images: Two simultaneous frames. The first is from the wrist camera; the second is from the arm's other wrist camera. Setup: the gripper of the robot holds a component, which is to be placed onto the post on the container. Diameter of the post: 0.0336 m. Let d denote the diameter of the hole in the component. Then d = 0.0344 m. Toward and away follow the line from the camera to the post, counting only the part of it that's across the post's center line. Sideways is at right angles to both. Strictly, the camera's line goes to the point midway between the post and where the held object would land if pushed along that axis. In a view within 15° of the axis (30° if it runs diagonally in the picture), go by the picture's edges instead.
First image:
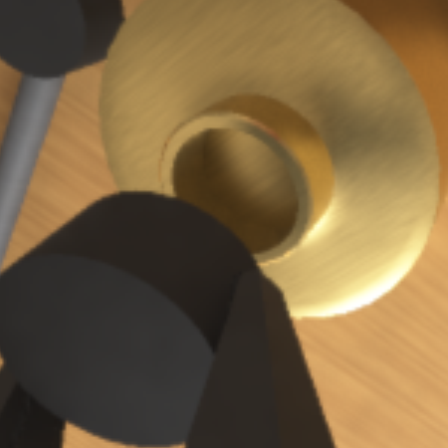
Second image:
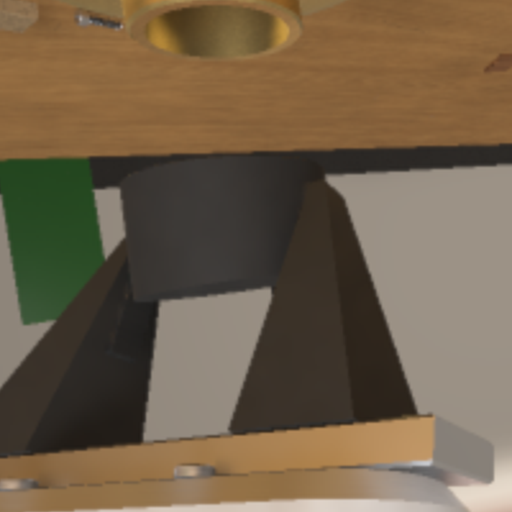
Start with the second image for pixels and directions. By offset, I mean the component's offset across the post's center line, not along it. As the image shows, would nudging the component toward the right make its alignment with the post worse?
No
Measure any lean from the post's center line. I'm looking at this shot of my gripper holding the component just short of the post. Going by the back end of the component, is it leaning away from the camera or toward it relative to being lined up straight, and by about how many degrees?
Toward the camera, 3°
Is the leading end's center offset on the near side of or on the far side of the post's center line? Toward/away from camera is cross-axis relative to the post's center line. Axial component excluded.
near side
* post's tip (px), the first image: (234, 194)
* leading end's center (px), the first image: (172, 287)
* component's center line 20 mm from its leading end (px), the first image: (110, 356)
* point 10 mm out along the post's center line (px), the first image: (213, 212)
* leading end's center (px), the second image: (228, 179)
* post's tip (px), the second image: (220, 34)
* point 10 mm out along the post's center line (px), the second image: (227, 81)
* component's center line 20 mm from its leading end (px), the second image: (242, 279)
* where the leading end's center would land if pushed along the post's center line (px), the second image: (202, 24)
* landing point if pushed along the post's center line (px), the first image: (243, 219)
